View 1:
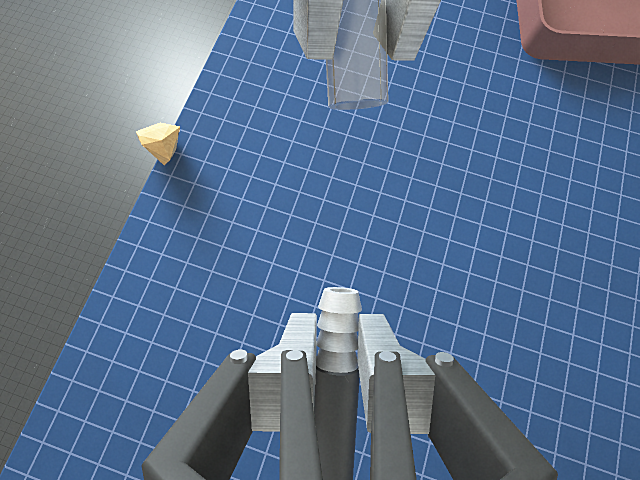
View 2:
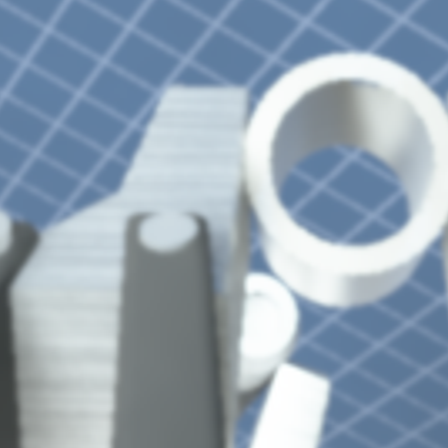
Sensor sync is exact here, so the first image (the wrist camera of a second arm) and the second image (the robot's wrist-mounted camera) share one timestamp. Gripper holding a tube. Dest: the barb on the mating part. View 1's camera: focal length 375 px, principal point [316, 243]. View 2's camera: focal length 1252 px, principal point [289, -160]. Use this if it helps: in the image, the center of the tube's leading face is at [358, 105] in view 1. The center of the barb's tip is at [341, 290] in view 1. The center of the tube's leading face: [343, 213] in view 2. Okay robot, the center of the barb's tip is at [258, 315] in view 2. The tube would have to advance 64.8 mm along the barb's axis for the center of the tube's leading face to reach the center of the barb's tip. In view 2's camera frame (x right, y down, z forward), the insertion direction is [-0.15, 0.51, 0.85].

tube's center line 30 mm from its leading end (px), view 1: [354, 9]
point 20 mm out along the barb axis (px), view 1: [344, 234]
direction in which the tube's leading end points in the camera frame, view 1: [0.07, 0.98, 0.21]
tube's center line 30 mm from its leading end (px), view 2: [351, 164]
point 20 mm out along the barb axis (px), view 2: [275, 289]
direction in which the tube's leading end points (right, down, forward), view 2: [0.01, 0.43, 0.90]
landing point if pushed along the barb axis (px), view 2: [269, 318]
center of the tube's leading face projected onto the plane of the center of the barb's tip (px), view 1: [346, 290]
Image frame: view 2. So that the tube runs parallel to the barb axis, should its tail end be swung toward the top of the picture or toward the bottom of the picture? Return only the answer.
up
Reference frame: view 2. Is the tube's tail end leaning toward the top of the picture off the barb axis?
no
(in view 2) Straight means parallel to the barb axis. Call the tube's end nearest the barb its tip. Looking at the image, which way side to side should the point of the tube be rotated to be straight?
Left
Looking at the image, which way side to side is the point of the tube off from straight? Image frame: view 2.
Right
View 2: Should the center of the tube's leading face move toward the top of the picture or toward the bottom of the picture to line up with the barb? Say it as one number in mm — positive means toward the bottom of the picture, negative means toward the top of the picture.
0
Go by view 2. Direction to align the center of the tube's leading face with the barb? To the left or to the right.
left
